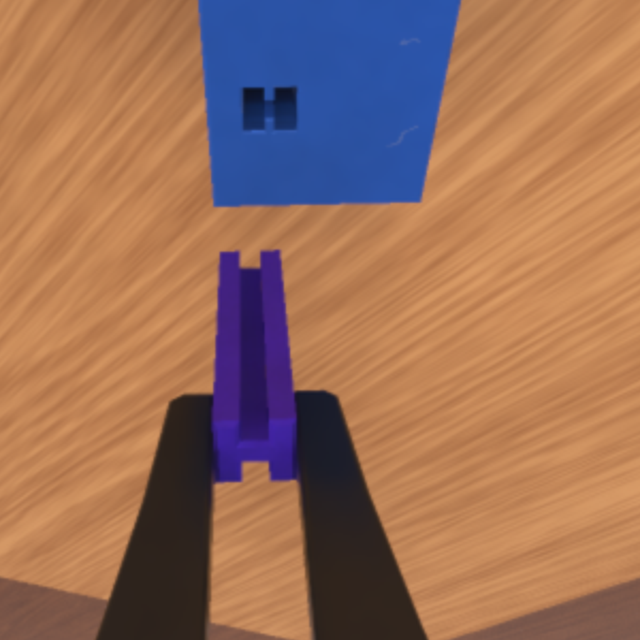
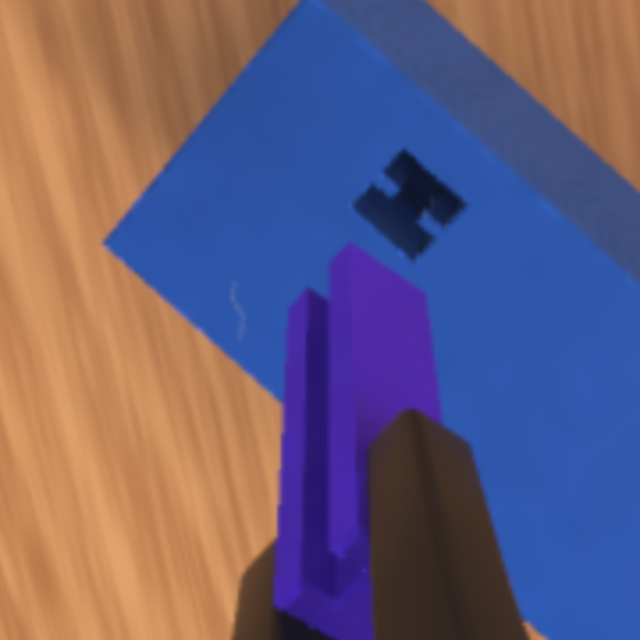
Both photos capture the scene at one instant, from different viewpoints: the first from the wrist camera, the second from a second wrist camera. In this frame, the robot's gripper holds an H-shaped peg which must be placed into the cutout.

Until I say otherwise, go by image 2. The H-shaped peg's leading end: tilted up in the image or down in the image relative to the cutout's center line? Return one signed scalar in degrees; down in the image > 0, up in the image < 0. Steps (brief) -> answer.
Leading end at (356, 298)
30 mm back along its center line: (366, 556)
If it were straight, that would be at (245, 463)
The difference has a component of 93.4 px down in the image
At about 14.59 px/mm, that's 93.4 / 14.59 = 6.4 mm
Its rear end leans asin(6.4 / 30) = 12° that way, so its leading end points up in the image
Final answer: -12

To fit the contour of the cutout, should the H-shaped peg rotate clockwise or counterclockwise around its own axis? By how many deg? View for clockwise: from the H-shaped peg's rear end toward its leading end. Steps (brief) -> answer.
Across its leading end, its midline runs from (322, 275) to (390, 320)
Matched to the cutout, that would run from (322, 275) to (390, 320)
So it's rolled about 0°
Final answer: 0°

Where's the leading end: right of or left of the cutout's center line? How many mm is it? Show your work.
Leading end at (356, 298), cutout at (407, 206)
Gap along the axis ≈ 36.8 mm
Pushed straight in, it lands at (432, 185)
Its miss has a component of 24.6 px right
Scale that way ≈ 8.87 px/mm
Offset = 24.6 / 8.87 = 2.8 mm
Final answer: Right, 2.8 mm

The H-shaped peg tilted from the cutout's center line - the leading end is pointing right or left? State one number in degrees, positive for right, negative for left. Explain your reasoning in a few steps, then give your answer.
Leading end at (356, 298)
30 mm back along its center line: (366, 556)
If it were straight, that would be at (245, 463)
The difference has a component of 113.8 px right
At about 15.73 px/mm, that's 113.8 / 15.73 = 7.2 mm
Its rear end leans asin(7.2 / 30) = 14° that way, so its leading end points left
Final answer: -14

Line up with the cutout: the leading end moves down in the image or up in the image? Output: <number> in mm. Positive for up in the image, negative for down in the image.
-2.5

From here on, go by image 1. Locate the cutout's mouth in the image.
(269, 110)

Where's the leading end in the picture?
(250, 274)

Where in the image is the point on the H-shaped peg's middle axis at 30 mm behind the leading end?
(254, 428)

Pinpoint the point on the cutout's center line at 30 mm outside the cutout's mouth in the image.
(275, 239)

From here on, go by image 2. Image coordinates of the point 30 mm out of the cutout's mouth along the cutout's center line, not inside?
(344, 296)

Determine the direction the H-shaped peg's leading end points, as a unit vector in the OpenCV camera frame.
[-0.03, -0.45, 0.89]

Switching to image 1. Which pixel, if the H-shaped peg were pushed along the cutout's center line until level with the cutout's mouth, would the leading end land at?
(247, 108)

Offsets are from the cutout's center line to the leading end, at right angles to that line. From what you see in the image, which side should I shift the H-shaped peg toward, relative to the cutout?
The right

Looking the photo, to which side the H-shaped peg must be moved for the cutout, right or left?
Right
